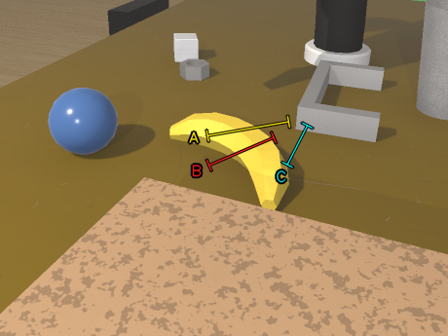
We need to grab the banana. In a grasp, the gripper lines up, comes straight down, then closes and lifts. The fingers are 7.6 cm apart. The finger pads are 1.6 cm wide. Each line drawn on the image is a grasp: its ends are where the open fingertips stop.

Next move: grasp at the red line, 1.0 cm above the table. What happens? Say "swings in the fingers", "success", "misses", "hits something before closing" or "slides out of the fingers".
success
